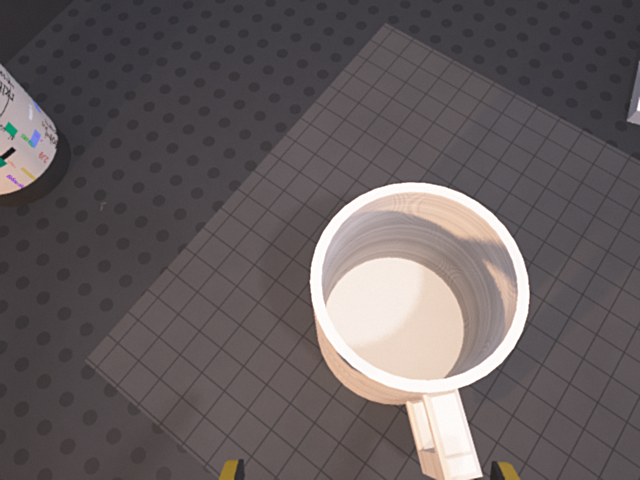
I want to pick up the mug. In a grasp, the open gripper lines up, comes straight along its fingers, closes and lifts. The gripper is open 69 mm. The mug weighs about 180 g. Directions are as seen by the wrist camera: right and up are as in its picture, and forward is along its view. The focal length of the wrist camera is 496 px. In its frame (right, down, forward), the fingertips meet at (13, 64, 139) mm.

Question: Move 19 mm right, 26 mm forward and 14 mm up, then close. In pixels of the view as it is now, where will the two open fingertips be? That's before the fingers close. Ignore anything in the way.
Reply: (313, 388) and (520, 389)

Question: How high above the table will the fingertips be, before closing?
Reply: 70 mm

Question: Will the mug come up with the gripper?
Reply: No
